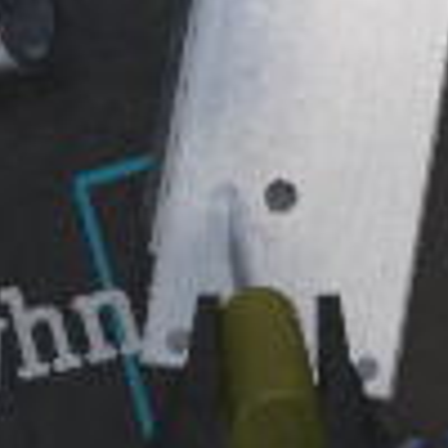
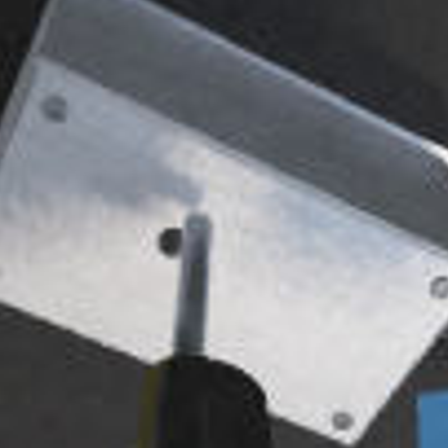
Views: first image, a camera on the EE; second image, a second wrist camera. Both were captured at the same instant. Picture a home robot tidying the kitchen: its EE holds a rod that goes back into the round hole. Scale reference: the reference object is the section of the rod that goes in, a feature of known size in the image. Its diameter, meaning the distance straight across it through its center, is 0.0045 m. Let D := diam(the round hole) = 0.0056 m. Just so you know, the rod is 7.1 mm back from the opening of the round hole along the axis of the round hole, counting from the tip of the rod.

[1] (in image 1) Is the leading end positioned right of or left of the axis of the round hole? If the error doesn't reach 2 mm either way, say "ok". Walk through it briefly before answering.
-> Leading end at [234, 202], round hole at [280, 196]
Gap along the axis ≈ 7.1 mm
Pushed straight in, it lands at [233, 185]
Its miss has a component of 45.9 px left
Scale that way ≈ 6.14 px/mm
Offset = 45.9 / 6.14 = 7.5 mm
So: left
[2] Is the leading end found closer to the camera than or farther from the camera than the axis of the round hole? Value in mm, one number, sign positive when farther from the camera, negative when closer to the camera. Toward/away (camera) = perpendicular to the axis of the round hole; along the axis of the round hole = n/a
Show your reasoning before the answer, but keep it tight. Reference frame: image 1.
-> Image 1: leading end at [234, 202], round hole at [280, 196]
Image 2: leading end at [198, 225], round hole at [173, 242]
Let g be the gap along the axis, d the offset away from image 1's camera, and s the offset to the right in image 1
s ≈ -7.5 mm
In image 1 it looks -0.1 mm out along the axis: 0.37 g + 0.93 d + 0.05 s = -0.1
In image 2 it looks -2.9 mm out along the axis: 0.47 g - 0.12 d + 0.87 s = -2.9
Solving: g = 7.1 mm, d = -2.5 mm
So: -2.5
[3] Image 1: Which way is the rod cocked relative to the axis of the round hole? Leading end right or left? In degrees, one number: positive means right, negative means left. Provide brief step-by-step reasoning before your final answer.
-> Leading end at [234, 202]
50 mm back along its center line: [268, 381]
If it were straight, that would be at [236, 382]
The difference has a component of 31.5 px right
At about 9.08 px/mm, that's 31.5 / 9.08 = 3.5 mm
Its back end leans asin(3.5 / 50) = 4° that way, so its leading end points left
So: -4
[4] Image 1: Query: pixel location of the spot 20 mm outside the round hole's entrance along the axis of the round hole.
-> [287, 250]
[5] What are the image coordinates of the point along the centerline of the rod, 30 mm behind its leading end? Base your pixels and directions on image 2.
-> [188, 345]
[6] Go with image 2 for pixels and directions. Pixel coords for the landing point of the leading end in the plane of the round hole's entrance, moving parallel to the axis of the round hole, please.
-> [199, 204]
